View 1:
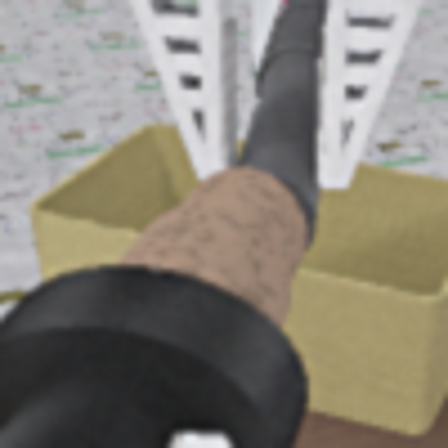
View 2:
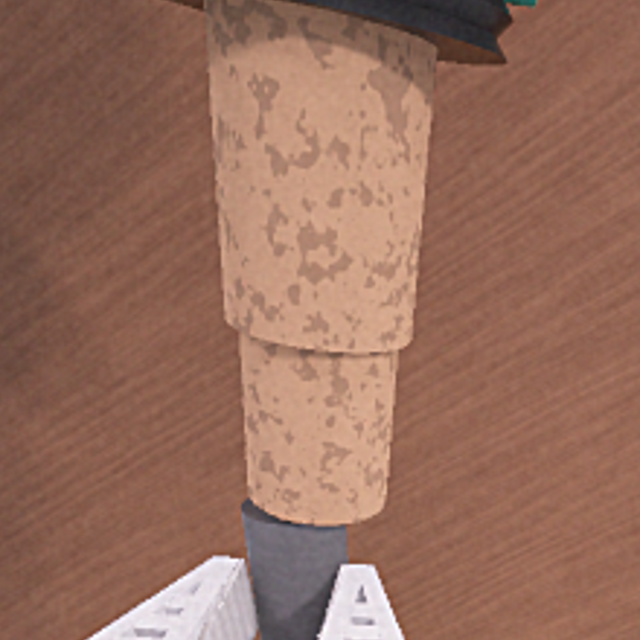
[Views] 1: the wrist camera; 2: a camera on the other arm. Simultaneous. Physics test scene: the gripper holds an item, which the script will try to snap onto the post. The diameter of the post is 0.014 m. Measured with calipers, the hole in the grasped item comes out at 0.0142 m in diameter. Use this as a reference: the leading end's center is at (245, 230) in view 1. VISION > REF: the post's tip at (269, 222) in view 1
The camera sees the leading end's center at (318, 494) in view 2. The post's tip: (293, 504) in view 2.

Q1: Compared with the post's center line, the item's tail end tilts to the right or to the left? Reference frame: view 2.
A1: Right

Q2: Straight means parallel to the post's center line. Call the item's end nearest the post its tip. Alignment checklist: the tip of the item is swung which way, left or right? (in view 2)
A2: left

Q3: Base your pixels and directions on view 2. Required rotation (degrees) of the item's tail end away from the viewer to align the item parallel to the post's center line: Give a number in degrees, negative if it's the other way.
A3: 5

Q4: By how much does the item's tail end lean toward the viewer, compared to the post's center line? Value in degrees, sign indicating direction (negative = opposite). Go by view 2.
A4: 5

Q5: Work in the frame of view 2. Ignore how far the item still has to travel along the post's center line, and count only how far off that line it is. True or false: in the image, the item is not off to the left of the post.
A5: True

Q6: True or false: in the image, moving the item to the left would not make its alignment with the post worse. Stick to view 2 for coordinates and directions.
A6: True
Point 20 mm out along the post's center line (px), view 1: (255, 283)
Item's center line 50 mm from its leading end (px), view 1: (146, 387)
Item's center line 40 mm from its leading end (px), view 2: (324, 127)
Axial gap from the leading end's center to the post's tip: 1.3 mm
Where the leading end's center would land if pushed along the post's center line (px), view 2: (319, 503)
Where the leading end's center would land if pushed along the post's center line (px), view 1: (246, 226)

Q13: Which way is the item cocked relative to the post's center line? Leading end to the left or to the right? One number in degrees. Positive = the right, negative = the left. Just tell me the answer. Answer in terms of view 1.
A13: 7

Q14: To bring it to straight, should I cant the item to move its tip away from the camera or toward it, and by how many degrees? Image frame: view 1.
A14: Tip toward the camera, 2°
